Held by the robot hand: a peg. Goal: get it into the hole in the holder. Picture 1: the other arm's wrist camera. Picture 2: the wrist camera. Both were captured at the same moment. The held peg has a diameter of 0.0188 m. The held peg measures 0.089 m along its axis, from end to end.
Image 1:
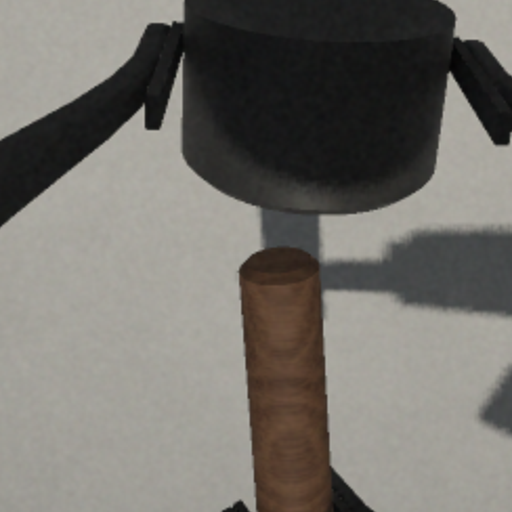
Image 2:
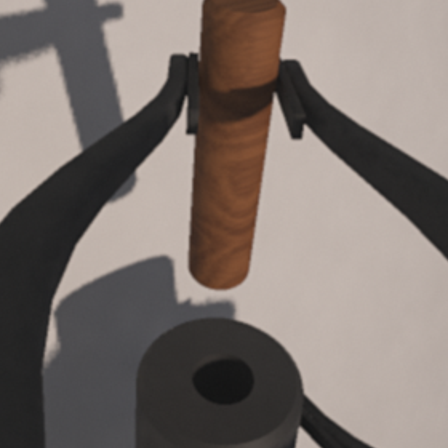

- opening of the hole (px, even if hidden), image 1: (309, 161)
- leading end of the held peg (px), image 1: (278, 259)
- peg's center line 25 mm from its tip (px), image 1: (285, 359)
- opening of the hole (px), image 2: (223, 377)
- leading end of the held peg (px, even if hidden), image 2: (218, 268)
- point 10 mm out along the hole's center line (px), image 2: (225, 352)
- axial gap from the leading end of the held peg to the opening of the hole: 0.0308 m
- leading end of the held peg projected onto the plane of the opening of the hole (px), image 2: (211, 346)
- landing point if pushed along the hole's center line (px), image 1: (286, 137)
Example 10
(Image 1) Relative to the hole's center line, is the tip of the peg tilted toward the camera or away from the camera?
away
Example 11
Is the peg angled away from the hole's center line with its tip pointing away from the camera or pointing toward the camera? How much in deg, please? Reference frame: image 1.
9° away
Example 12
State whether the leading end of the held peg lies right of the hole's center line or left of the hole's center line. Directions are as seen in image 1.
left
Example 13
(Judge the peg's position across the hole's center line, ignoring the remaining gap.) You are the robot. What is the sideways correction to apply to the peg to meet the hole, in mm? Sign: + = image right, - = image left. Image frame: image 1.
+5.0 mm
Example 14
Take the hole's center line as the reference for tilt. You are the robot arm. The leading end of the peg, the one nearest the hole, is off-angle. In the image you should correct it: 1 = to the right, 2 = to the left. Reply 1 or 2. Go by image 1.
1
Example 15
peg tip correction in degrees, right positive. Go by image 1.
7
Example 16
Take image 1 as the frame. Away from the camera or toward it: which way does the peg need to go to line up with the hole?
toward
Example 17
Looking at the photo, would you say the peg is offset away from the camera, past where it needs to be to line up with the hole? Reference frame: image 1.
Yes
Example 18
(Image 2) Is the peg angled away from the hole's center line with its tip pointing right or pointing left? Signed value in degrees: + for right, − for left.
-1
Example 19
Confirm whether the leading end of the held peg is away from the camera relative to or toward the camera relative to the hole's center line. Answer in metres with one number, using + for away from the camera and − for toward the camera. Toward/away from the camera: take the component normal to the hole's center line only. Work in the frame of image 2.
0.0118
